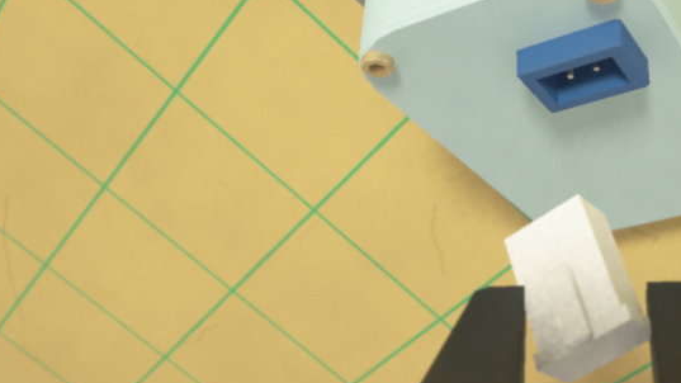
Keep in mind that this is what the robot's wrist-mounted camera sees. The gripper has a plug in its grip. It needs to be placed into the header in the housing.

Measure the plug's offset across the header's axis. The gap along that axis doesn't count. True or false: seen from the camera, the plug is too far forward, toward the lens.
True

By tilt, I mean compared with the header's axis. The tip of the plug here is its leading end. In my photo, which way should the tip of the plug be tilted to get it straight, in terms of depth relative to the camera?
Toward the camera

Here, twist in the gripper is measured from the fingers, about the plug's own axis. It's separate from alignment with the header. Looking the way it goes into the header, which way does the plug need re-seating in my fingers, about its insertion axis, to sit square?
Clockwise

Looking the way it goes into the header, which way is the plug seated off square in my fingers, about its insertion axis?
Counterclockwise

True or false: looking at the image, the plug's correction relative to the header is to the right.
True

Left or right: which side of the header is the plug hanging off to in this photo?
left

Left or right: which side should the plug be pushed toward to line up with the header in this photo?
right

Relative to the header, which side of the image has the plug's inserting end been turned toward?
Left

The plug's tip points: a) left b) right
a

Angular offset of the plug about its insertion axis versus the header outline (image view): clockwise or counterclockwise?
counterclockwise
